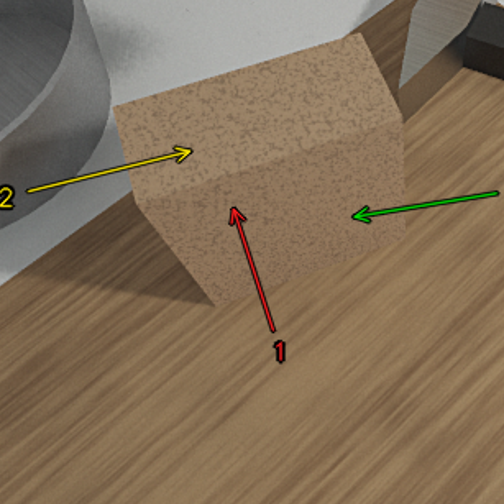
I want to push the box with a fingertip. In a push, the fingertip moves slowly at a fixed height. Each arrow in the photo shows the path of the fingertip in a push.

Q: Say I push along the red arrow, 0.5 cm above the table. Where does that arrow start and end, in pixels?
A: From (273, 330) to (233, 209)

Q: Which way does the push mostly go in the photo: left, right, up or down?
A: up

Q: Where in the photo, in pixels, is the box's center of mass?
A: (281, 182)

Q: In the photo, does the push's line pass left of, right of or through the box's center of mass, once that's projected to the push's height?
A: Left of it

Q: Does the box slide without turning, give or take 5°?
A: No
